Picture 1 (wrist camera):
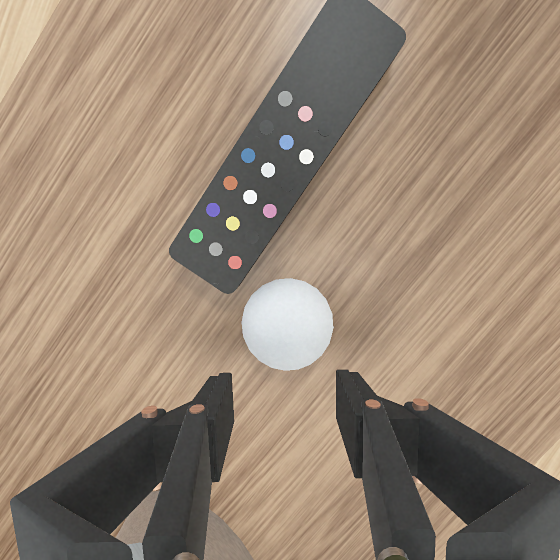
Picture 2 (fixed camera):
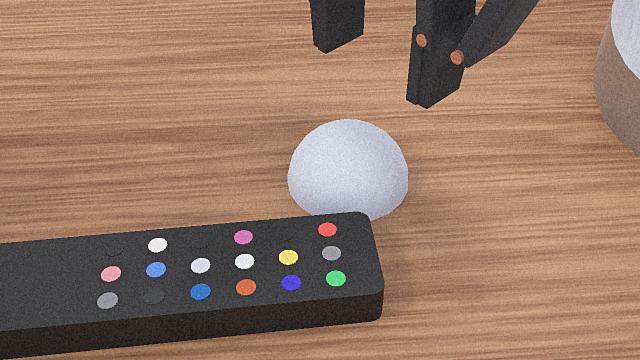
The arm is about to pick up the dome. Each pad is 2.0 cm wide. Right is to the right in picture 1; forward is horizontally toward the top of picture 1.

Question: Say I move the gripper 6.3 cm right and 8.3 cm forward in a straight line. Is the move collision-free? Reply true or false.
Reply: true
